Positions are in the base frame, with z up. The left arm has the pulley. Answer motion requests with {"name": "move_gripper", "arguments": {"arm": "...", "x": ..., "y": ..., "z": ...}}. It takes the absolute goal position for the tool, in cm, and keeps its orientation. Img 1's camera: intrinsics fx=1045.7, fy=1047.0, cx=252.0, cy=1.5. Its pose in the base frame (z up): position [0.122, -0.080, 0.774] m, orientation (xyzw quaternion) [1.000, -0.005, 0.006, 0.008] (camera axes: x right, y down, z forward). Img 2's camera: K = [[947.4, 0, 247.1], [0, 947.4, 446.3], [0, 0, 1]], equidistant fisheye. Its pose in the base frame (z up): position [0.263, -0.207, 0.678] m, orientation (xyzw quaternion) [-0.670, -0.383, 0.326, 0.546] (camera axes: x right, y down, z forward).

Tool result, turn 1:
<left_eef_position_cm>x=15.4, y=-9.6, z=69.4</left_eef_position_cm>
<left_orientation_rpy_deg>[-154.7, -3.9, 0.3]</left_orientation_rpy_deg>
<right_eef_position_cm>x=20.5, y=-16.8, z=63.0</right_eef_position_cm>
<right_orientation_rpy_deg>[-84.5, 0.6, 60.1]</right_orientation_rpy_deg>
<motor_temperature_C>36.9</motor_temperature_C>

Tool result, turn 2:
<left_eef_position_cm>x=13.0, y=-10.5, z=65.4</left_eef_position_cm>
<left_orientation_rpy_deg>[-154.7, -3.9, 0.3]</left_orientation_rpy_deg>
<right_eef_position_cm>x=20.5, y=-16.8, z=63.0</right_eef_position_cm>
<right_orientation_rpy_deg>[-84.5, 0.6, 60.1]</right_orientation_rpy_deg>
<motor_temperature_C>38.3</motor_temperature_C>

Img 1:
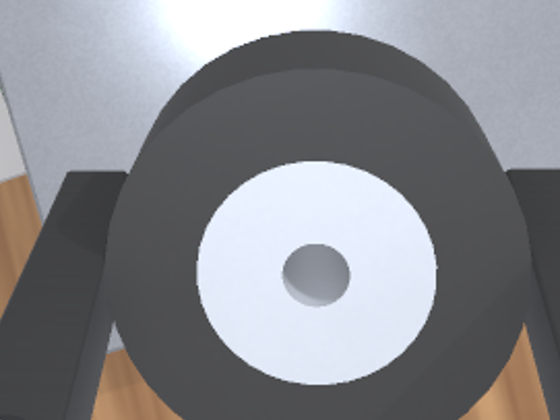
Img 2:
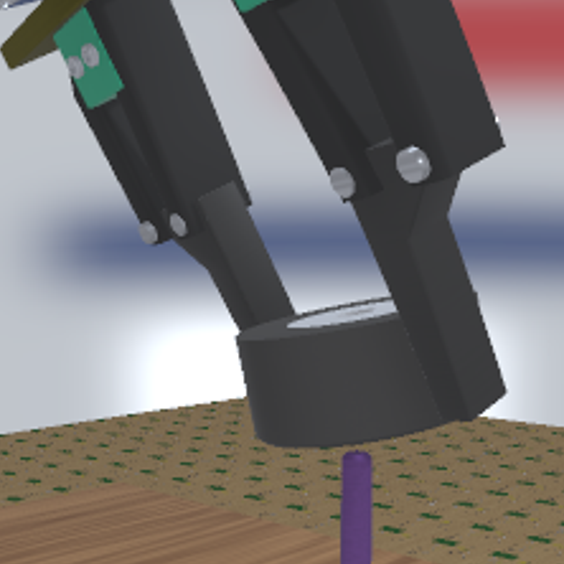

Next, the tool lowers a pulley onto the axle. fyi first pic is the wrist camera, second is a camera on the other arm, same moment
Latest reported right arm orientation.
[-84.5, 0.6, 60.1]
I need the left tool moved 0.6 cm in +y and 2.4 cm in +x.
{"name": "move_gripper", "arguments": {"arm": "left", "x": 15.4, "y": -9.9, "z": 65.4}}
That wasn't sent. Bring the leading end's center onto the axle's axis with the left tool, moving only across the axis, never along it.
{"name": "move_gripper", "arguments": {"arm": "left", "x": 13.0, "y": -10.9, "z": 65.4}}
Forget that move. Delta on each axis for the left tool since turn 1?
x=-2.4, y=-0.9, z=-4.0
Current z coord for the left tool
65.4 cm
